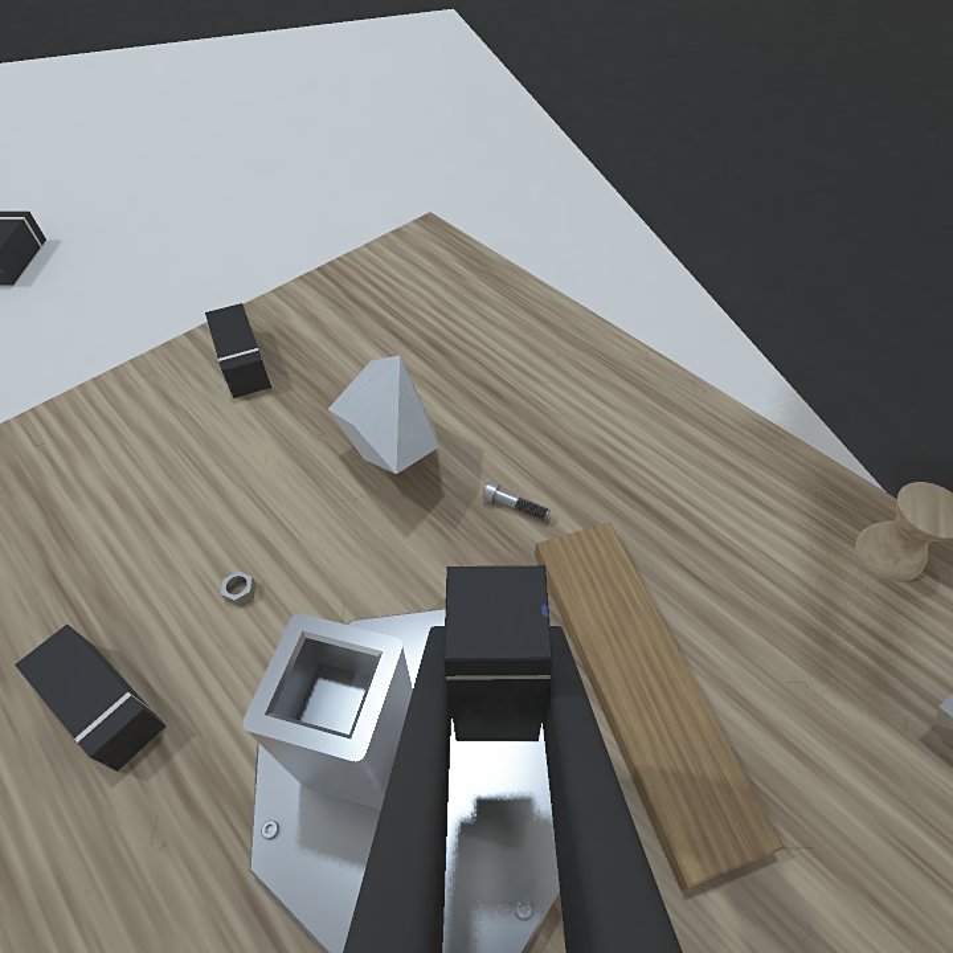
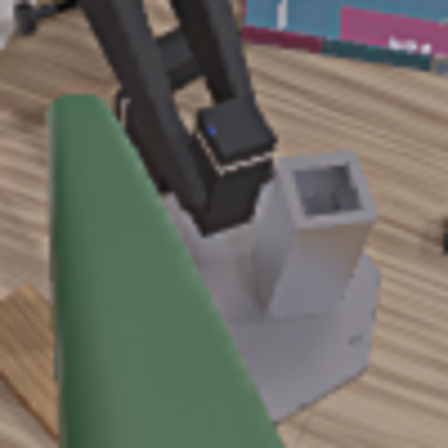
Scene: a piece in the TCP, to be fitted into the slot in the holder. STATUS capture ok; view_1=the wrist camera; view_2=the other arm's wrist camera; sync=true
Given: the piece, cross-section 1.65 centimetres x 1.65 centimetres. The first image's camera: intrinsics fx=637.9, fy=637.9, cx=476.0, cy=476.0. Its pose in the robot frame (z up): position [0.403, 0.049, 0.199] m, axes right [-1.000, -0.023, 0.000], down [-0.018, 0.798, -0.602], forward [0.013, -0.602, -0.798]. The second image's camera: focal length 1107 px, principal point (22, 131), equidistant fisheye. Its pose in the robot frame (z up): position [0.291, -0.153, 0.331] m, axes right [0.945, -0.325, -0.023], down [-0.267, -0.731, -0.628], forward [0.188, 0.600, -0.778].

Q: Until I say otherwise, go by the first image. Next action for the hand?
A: Tilt the piece's top 2° closer to the camera, pivoting on its bottom. Twist it 15° clockwise, as seen from its top. Move the piece 33.7 mm left and 15.7 mm farther from the camera. Then guide it straight in.

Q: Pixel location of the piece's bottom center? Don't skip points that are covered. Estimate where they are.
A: (496, 701)

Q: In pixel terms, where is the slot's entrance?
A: (325, 682)

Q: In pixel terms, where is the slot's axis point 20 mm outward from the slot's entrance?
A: (305, 646)

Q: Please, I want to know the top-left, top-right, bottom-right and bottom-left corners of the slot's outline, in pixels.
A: (304, 635), (377, 654), (348, 733), (271, 711)

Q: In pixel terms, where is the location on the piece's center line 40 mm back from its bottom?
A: (497, 612)

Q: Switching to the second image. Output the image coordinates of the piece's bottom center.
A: (214, 208)

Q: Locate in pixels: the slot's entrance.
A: (326, 188)

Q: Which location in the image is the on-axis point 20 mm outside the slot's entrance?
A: (339, 147)

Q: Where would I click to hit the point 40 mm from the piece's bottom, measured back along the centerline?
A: (236, 125)

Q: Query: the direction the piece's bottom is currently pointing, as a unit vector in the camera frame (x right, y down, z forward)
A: [-0.01, 0.61, 0.79]

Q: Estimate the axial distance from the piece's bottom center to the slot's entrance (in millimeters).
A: 2.5 mm

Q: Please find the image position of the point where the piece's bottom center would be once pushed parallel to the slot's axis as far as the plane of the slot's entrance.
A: (213, 213)

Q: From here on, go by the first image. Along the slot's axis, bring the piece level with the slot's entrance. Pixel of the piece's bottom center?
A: (496, 704)
